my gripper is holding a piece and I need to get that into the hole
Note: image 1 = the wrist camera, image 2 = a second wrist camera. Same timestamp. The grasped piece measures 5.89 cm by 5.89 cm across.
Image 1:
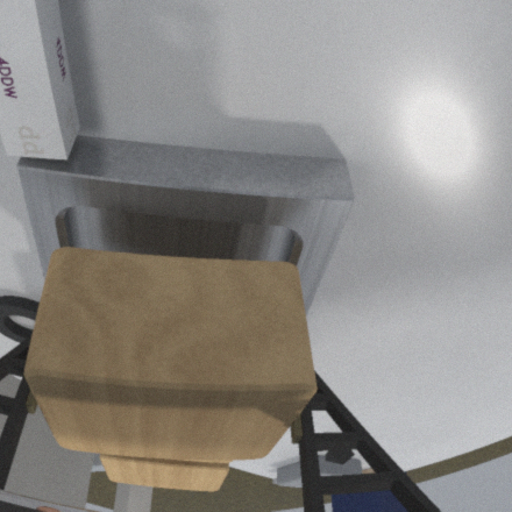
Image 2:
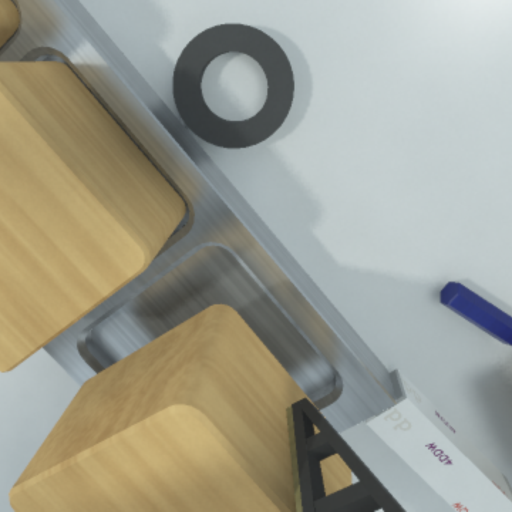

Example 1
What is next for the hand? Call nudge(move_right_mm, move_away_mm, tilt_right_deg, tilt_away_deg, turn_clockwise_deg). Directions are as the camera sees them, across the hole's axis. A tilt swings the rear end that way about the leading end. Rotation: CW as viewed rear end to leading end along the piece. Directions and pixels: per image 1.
nudge(0.4, 6.8, -4, 0, -2)
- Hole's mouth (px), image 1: [175, 289]
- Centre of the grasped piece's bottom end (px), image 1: [170, 317]
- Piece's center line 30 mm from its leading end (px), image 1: [166, 419]
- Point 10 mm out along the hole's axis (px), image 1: [171, 317]
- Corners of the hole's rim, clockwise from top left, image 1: [59, 208], [300, 231], [263, 343], [83, 325]
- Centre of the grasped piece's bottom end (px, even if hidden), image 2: [211, 417]
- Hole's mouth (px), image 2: [205, 366]
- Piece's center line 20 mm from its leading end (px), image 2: [190, 487]
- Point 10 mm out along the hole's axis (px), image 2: [198, 390]
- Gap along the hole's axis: 14.0 mm
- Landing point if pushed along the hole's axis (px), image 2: [219, 380]
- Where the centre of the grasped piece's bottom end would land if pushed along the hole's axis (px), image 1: [175, 276]
